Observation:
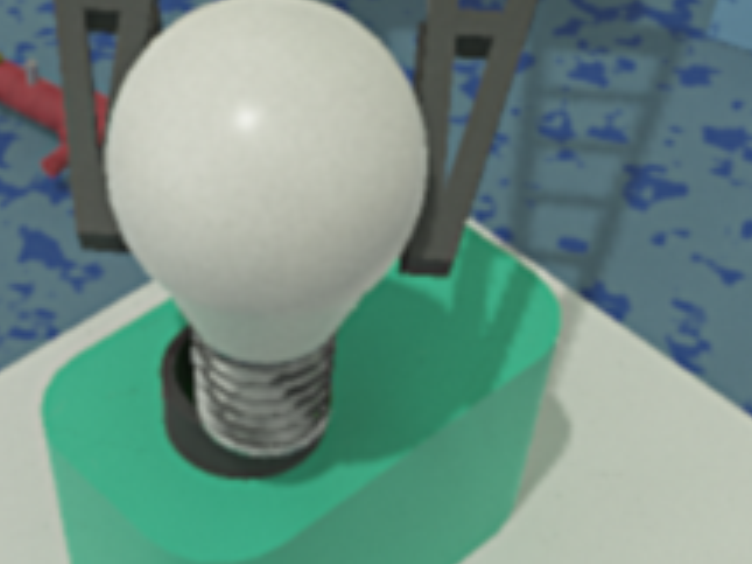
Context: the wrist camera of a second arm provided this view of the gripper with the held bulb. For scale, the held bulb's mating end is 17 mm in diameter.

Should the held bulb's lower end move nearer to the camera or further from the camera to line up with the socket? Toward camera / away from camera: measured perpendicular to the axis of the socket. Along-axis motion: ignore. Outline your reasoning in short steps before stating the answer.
Leading end at (264, 407), socket at (244, 366)
Gap along the axis ≈ 0.1 mm
Pushed straight in, it lands at (264, 408)
Its miss has a component of 41.4 px nearer to the camera
Scale that way ≈ 5.97 px/mm
Offset = 41.4 / 5.97 = 6.9 mm
Final answer: Further
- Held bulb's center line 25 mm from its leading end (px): (265, 254)
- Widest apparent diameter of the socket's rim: 142 px
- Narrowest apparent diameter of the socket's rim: 104 px
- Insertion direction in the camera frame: [-0.01, 0.57, 0.82]
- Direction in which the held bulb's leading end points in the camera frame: [-0.01, 0.57, 0.82]
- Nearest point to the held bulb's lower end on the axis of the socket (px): (244, 366)
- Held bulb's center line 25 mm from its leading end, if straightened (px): (265, 254)
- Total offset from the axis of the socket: 7.4 mm
